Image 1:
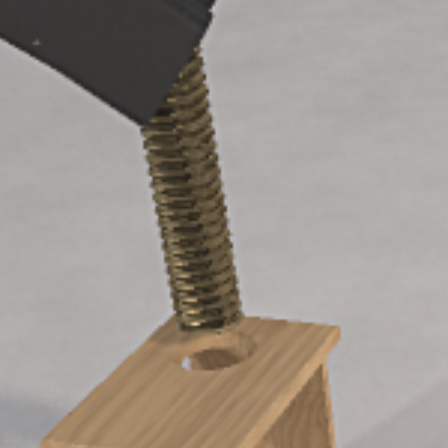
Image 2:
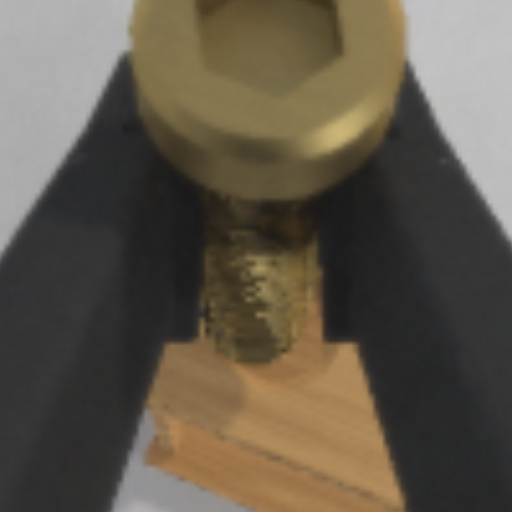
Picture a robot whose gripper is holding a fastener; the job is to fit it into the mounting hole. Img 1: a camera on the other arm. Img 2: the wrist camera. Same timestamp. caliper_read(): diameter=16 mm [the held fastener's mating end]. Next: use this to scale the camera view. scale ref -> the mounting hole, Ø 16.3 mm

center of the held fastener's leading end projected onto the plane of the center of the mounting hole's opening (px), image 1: (213, 342)
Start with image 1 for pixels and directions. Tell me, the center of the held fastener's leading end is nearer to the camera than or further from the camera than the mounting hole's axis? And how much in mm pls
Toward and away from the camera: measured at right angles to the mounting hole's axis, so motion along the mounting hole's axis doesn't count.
further, 3.5 mm
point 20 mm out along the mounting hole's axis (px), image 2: (279, 288)
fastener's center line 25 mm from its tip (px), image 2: (256, 268)
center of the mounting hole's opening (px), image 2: (276, 325)
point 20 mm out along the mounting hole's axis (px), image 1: (199, 270)
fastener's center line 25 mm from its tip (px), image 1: (192, 220)
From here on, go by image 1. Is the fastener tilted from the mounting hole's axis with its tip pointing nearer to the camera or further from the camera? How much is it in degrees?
further, 0.4 degrees
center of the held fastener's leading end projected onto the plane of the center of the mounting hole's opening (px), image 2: (253, 326)
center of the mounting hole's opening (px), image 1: (212, 349)
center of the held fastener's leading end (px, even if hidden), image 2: (254, 316)
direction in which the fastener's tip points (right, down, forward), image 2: [-0.01, 0.40, 0.92]
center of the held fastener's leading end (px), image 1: (210, 322)
